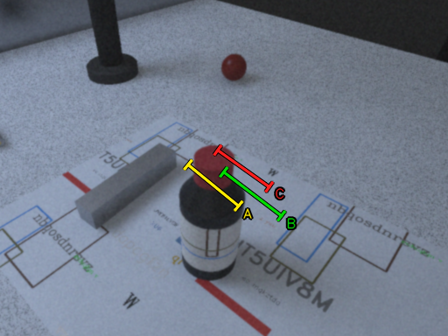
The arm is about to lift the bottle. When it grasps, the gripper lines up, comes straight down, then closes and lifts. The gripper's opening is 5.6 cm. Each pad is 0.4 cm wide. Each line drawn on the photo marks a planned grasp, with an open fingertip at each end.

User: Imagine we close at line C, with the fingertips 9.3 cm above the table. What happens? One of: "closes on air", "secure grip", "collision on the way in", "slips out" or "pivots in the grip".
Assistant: closes on air
